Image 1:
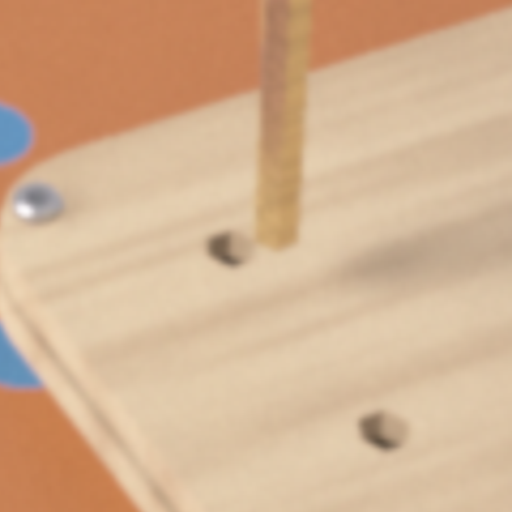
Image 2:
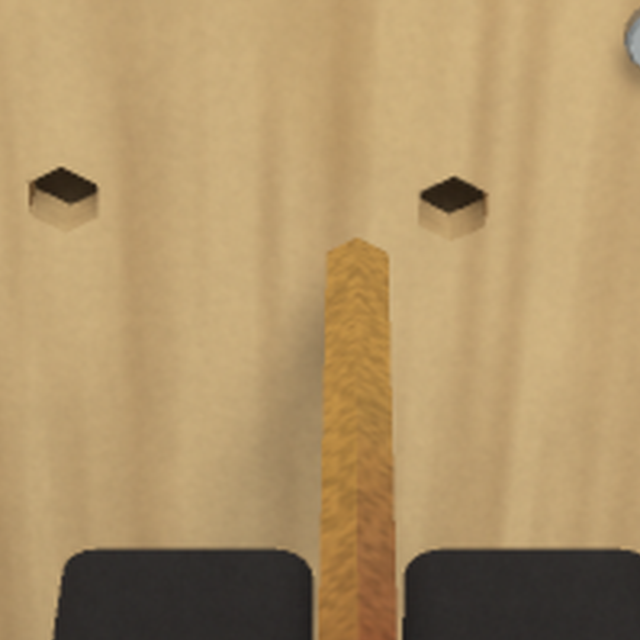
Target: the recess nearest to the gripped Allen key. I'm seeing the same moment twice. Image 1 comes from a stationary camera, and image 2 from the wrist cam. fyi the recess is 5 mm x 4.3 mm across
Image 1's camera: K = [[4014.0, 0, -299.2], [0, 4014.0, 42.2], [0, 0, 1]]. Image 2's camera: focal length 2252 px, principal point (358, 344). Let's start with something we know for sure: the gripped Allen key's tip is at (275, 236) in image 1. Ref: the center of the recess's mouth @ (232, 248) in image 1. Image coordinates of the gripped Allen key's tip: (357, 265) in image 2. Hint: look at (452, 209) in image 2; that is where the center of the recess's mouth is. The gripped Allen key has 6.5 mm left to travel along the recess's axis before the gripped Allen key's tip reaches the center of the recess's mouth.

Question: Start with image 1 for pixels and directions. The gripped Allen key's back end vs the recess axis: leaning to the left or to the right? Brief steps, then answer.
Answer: Leading end at (275, 236)
20 mm back along its center line: (284, 62)
If it were straight, that would be at (299, 56)
The difference has a component of 14.2 px to the left
At about 12.36 px/mm, that's 14.2 / 12.36 = 1.1 mm
Its back end leans asin(1.1 / 20) = 3° that way, so its leading end points to the right
Final answer: left
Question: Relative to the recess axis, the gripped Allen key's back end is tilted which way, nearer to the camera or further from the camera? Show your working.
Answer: If it were straight, the gripped Allen key would be seen about 48° from end-on
It's seen about 45° from end-on
Its back end leans 48 - 45 = 3° nearer to the camera, so its leading end points further from the camera
Final answer: nearer
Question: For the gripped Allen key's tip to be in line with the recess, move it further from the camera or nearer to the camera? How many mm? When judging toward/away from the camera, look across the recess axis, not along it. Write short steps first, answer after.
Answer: Image 1: leading end at (275, 236), recess at (232, 248)
Image 2: leading end at (357, 265), recess at (452, 209)
Let g be the gap along the axis, d the offset away from image 1's camera, and s the offset to the right in image 1
s ≈ 3.5 mm
In image 1 it looks 1.5 mm out along the axis: 0.74 g + 0.68 d = 1.5
In image 2 it looks -6.0 mm across the axis (right is positive): 0.74 d - 0.67 s = -6.0
Solving: g = 6.6 mm, d = -4.9 mm
Final answer: further, 4.9 mm
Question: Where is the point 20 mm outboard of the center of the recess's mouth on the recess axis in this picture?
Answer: (253, 73)
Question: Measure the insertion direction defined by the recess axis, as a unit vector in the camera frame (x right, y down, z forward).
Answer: [0.00, 0.77, 0.64]
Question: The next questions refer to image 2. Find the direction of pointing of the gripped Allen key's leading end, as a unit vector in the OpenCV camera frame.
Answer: [0.00, -0.54, 0.84]
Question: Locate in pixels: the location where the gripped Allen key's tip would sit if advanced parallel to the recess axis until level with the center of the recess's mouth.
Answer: (357, 206)
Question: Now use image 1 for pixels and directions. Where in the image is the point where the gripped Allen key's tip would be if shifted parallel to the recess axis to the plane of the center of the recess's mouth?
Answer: (268, 291)
